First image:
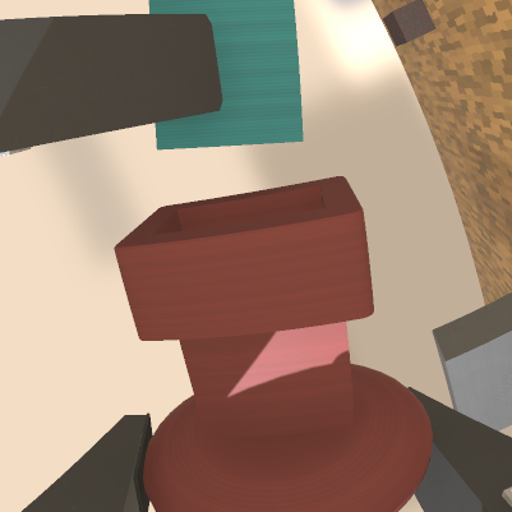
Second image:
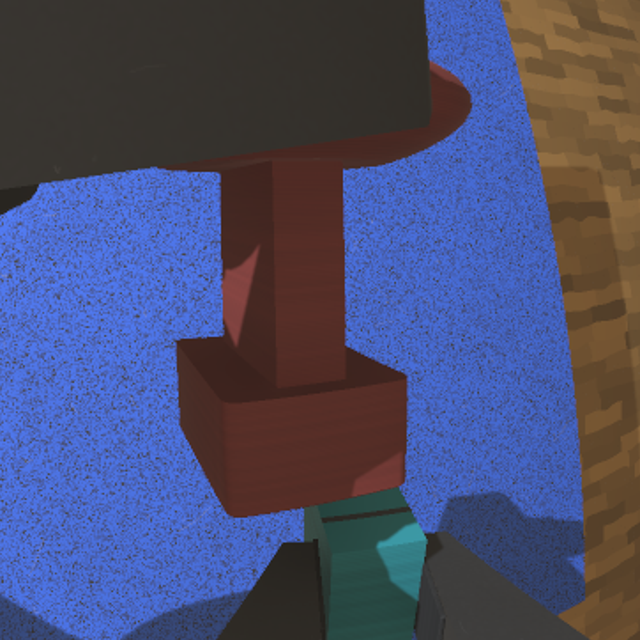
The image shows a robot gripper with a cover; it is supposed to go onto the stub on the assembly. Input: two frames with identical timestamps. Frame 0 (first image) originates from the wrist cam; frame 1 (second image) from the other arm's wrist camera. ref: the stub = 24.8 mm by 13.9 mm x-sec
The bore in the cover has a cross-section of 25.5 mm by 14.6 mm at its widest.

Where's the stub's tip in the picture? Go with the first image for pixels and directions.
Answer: (228, 142)
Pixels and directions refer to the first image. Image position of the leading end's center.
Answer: (241, 209)
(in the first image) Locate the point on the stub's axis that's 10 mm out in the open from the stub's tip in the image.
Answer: (231, 196)
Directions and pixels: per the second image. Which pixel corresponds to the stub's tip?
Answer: (360, 499)
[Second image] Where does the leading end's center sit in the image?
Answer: (279, 454)
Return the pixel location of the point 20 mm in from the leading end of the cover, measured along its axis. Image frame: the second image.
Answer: (276, 327)
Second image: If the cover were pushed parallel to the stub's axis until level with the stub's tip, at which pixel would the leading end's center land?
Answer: (279, 504)
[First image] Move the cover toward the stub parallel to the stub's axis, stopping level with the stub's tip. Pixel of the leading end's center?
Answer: (238, 148)
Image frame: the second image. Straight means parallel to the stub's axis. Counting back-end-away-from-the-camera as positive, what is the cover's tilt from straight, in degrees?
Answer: 9 degrees
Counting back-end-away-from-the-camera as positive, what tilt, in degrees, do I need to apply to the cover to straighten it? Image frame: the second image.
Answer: -9 degrees
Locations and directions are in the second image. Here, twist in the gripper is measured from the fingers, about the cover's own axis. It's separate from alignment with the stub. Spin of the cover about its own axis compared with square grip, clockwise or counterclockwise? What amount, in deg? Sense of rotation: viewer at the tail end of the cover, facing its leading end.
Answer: 12° counterclockwise
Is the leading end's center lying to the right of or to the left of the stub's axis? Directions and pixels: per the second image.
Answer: left
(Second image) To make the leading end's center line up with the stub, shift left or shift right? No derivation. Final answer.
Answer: right
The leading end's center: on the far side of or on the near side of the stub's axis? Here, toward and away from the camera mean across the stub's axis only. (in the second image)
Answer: near side
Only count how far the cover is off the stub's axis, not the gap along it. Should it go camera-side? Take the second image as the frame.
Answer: No.
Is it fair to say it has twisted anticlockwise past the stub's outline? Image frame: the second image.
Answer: Yes
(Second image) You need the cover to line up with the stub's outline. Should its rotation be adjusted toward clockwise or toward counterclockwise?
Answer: It should be adjusted toward clockwise.
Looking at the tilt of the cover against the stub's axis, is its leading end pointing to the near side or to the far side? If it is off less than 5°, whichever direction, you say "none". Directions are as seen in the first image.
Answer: none
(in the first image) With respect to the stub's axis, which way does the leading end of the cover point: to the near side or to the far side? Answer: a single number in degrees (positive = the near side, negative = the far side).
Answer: 1
